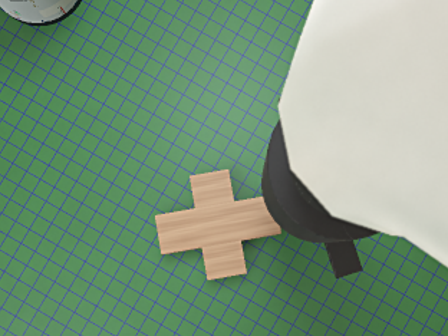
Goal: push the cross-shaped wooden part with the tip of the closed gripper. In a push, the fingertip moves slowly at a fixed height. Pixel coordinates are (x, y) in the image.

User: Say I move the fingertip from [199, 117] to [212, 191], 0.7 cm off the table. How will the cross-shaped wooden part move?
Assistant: It slides along with almost no turn.
